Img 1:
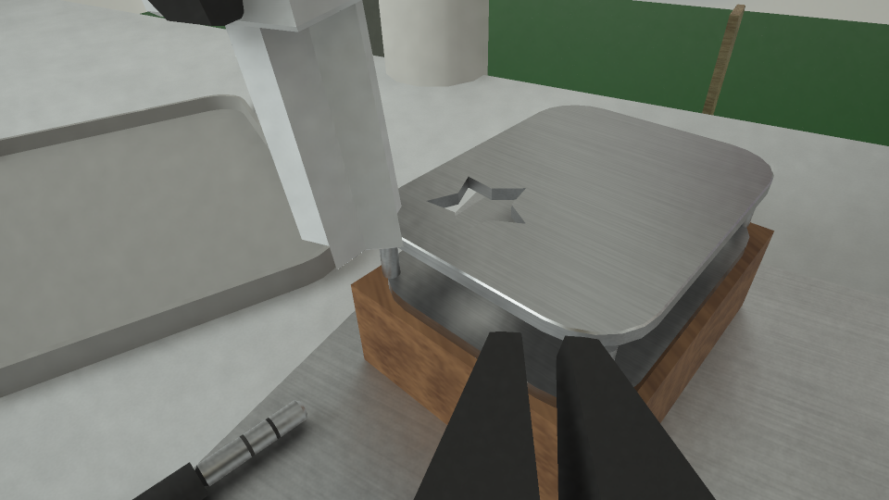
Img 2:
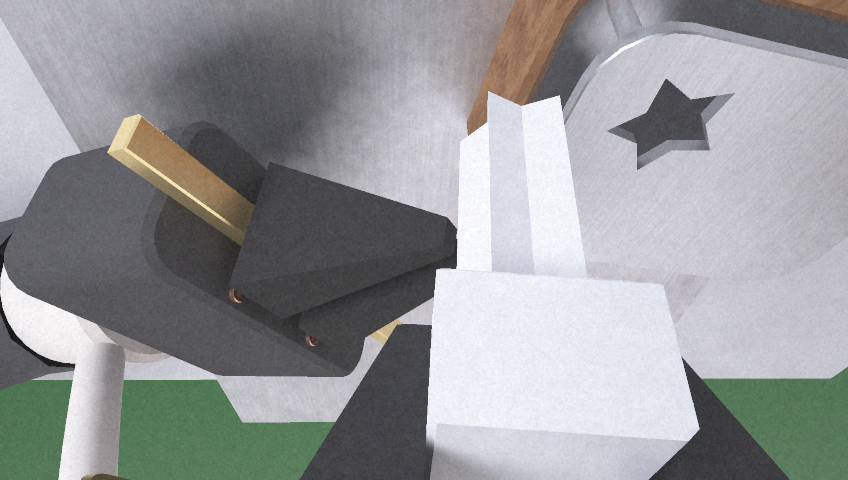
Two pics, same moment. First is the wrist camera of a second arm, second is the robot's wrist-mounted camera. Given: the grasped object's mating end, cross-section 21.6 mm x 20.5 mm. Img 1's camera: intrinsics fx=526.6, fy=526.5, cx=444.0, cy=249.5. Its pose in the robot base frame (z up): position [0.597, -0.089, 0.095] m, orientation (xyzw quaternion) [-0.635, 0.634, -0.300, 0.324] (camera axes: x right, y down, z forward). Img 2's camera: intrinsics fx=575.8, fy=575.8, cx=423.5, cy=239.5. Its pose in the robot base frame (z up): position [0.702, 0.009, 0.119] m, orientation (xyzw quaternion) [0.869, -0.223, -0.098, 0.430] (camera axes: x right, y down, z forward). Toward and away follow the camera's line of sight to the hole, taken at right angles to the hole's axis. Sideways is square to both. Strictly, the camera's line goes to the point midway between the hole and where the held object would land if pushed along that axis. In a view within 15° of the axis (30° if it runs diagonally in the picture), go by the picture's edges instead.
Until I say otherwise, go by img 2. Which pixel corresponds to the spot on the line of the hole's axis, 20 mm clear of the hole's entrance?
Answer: x=697, y=192

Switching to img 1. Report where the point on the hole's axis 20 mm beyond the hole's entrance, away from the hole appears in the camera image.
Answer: x=481, y=130

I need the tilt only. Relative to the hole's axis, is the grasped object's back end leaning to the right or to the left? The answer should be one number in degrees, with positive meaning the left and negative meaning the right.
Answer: 4.3

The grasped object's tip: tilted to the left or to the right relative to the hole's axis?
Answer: Right

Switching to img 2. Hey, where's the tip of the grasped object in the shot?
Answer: x=515, y=127

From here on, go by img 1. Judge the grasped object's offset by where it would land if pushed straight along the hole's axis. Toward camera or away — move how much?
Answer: 26.2 mm away from the camera.

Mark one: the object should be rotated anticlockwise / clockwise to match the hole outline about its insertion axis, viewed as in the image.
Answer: clockwise

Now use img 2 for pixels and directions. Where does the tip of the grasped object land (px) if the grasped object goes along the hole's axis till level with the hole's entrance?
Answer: x=509, y=94

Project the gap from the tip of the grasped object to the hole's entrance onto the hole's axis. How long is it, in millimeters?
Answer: 10.6 mm

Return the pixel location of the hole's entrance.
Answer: x=670, y=126

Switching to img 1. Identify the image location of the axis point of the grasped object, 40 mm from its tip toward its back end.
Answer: x=305, y=36

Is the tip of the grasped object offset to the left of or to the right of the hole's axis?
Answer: Left

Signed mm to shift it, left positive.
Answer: -28.2 mm

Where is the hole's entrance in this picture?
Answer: x=480, y=203

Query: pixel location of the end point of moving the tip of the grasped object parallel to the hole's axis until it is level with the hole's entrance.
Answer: x=365, y=275

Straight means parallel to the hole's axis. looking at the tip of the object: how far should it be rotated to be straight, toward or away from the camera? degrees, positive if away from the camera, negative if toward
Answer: -2.8°

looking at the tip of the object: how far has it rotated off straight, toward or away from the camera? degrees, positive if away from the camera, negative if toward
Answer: +2.8°

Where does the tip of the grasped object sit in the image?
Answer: x=358, y=236

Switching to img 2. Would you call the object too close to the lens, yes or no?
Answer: Yes

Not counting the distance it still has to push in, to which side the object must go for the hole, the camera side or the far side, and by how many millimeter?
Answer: To the far side, 24.7 mm.
